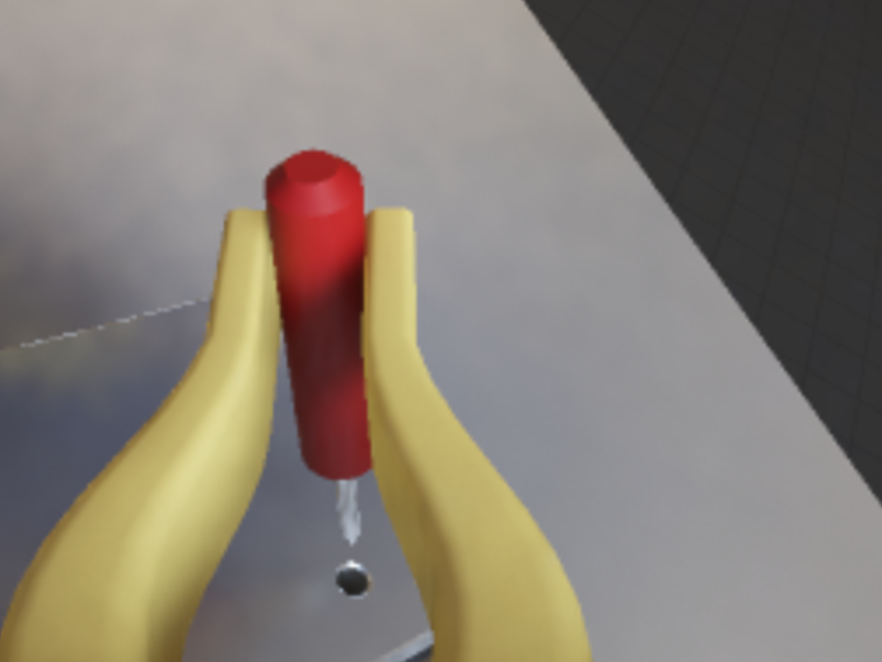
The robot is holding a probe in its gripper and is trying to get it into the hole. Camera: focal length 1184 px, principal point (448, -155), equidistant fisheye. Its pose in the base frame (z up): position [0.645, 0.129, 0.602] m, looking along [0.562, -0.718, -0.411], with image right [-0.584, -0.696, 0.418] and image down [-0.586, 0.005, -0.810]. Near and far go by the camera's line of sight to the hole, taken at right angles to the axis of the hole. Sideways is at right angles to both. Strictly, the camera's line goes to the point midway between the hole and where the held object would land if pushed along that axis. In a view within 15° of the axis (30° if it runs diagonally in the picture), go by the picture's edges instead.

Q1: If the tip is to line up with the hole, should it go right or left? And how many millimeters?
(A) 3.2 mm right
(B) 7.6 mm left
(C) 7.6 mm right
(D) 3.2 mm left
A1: A

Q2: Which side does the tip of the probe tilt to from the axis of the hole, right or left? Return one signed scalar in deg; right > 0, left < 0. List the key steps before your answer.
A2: Tip at (352, 543)
50 mm back along its center line: (320, 258)
If it were straight, that would be at (547, 311)
The difference has a component of 204.6 px left
At about 10.59 px/mm, that's 204.6 / 10.59 = 19.3 mm
Its tail end leans asin(19.3 / 50) = 23° that way, so its tip points right
Final answer: 23

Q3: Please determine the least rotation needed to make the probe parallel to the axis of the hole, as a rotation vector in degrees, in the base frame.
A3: [17, -18, 0]

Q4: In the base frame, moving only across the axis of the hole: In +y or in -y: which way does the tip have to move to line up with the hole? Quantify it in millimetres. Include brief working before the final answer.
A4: Move right ≈ 3.2 mm, along [-0.95, -0.31, 0.00]
Move away from the camera ≈ -0.6 mm, along [0.31, -0.95, 0.00]
y: 3.2 × -0.31 + -0.6 × -0.95 = -0.4 mm
Final answer: 0.4 mm -y

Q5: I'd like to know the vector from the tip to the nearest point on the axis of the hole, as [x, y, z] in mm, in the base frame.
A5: [-3.2, -0.4, 0.0]

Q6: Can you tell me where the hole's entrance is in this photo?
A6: (354, 579)

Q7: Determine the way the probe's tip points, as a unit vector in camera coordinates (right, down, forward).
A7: [0.01, 0.91, 0.40]

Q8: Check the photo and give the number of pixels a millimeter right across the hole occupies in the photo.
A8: 8.0

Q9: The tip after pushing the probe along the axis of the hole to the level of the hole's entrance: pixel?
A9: (337, 561)

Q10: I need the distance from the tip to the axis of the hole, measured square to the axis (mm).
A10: 3.2
